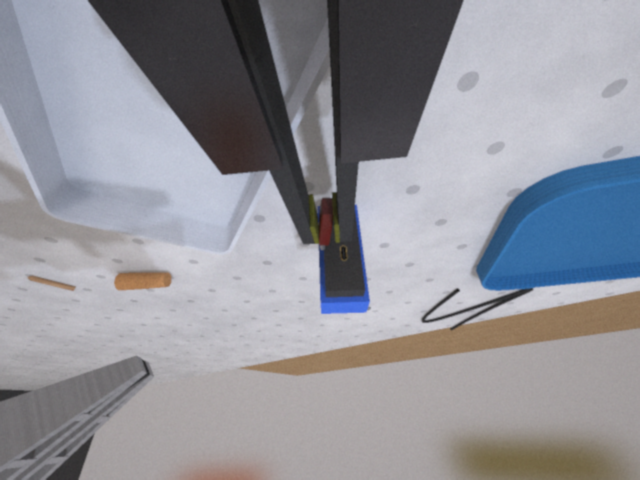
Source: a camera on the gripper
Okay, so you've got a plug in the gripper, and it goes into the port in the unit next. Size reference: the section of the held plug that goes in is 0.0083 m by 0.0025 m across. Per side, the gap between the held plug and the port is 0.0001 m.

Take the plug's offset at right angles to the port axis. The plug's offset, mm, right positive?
-11.7 mm

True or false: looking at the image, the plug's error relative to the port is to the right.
False

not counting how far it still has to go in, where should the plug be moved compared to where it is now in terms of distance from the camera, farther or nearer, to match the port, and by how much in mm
nearer, 5.4 mm

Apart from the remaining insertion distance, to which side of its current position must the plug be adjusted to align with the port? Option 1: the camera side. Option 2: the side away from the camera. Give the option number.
1

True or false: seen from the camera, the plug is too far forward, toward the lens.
False

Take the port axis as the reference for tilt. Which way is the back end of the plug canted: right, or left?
It's canted right.

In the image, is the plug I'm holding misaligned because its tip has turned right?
No

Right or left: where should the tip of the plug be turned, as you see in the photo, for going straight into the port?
right
